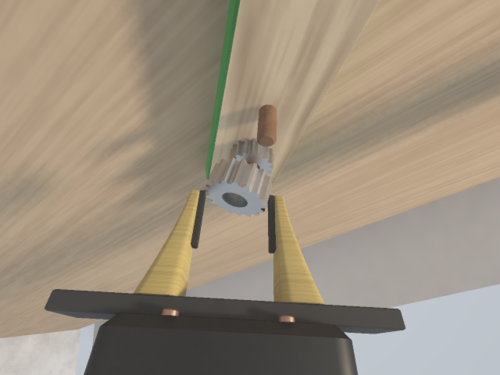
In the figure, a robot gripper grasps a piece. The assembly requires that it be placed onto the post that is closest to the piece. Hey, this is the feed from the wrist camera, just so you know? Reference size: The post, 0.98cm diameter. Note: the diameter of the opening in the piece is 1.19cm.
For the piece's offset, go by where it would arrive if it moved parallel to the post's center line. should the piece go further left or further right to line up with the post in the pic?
further right

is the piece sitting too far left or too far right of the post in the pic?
too far left

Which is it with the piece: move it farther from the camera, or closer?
Move it closer to the camera, 5.9 mm.

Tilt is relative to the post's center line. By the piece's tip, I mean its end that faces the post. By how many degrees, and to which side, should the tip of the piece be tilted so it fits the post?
11° to the left
